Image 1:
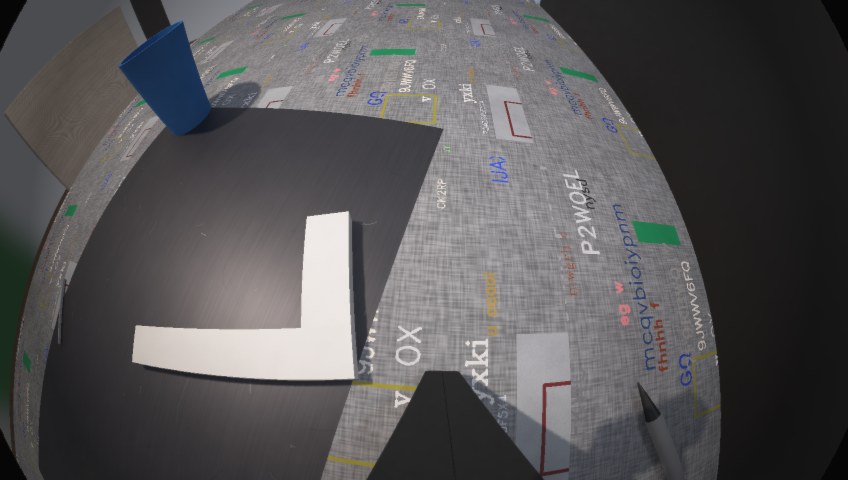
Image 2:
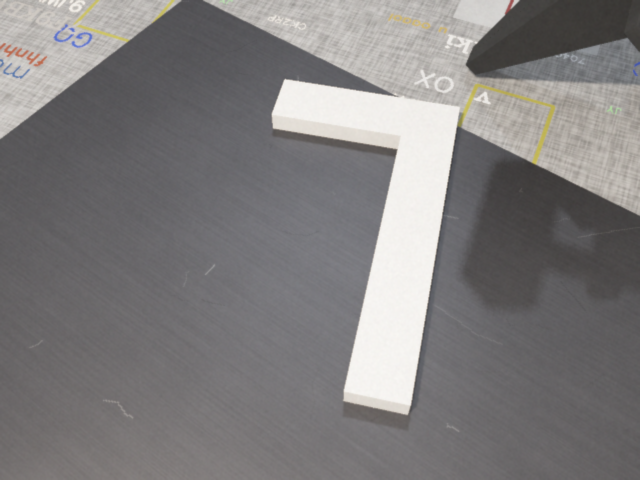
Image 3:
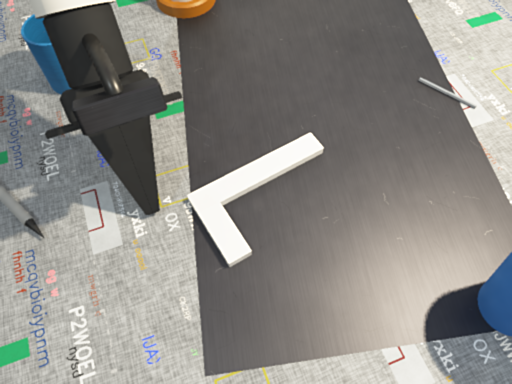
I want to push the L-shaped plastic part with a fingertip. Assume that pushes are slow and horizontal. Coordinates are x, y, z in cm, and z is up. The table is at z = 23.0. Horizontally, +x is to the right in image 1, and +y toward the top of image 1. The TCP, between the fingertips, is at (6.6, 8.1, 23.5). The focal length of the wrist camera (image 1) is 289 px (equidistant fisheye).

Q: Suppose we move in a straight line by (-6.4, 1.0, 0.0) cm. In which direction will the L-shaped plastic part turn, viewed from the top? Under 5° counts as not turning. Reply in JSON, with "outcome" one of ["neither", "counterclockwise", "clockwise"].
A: {"outcome": "neither"}

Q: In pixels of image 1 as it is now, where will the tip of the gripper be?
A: (313, 350)
